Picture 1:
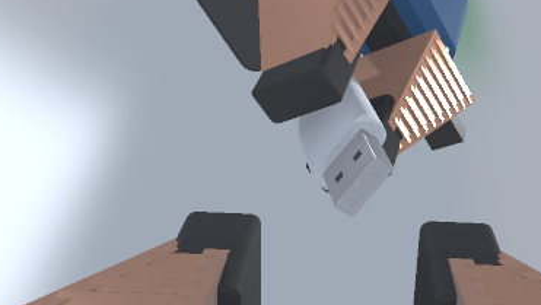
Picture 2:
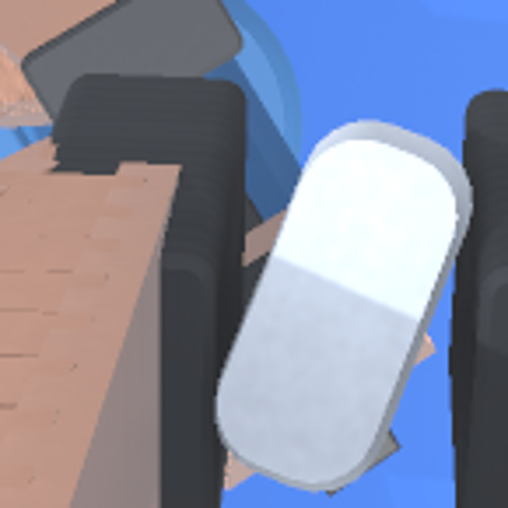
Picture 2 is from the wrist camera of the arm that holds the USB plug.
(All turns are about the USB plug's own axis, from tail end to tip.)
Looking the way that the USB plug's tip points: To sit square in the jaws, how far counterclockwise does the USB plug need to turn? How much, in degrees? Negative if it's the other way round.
19

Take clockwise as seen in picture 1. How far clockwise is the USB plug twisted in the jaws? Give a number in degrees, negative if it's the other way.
-19

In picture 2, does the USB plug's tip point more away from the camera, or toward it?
Away
